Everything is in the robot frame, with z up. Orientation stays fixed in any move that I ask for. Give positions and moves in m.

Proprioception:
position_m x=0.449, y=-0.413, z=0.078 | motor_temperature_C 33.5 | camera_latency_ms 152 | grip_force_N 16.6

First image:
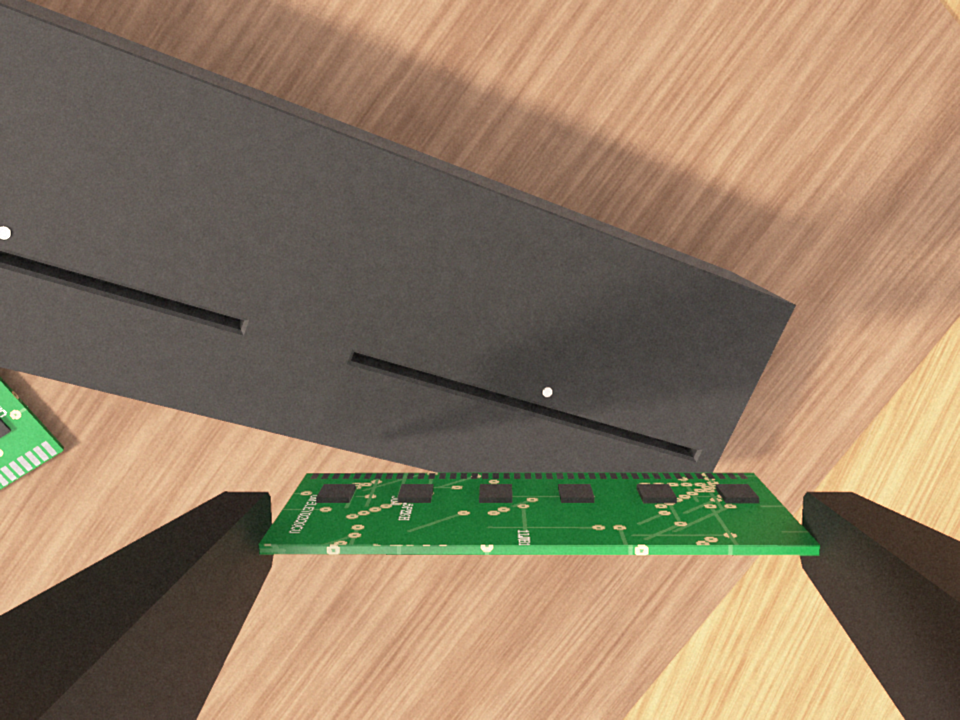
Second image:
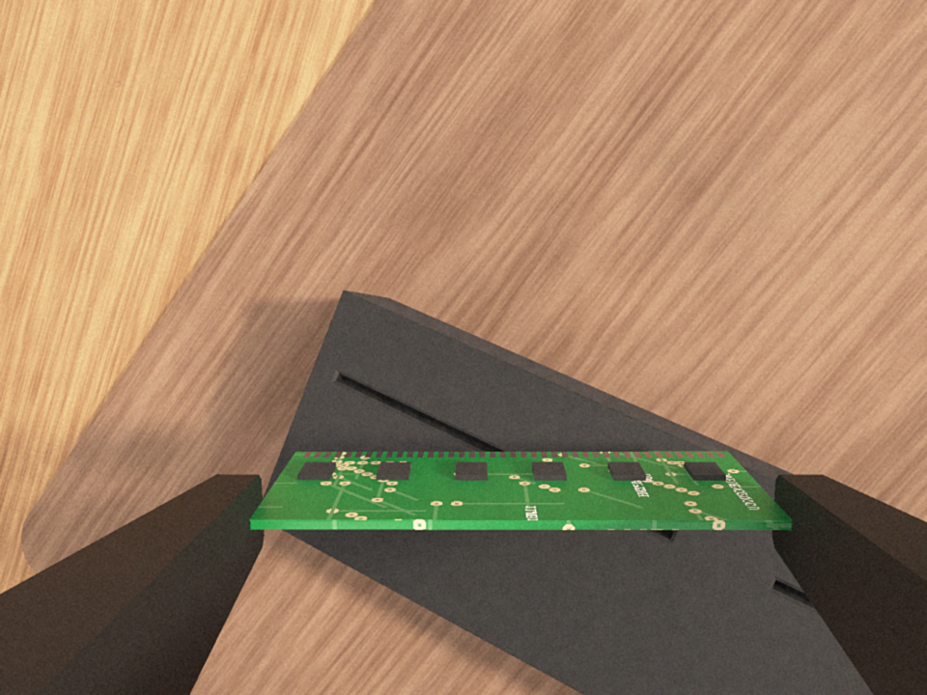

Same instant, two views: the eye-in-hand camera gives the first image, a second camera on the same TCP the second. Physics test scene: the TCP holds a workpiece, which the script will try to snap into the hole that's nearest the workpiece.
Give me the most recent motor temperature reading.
33.5 C
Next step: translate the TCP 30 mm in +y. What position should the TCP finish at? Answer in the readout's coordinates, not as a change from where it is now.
x=0.449, y=-0.383, z=0.078
